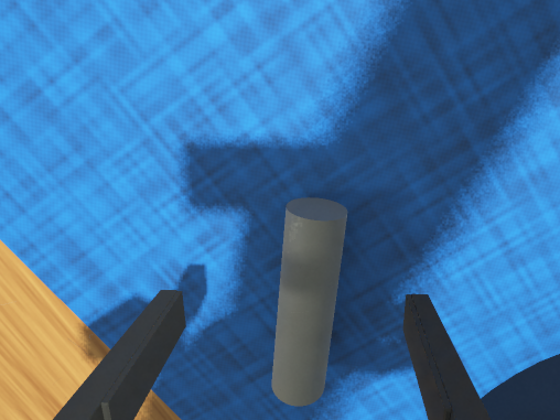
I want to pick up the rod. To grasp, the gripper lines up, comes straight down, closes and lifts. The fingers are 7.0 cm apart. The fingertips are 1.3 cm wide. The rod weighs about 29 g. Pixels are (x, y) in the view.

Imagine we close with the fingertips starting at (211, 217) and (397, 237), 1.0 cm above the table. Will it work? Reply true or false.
true
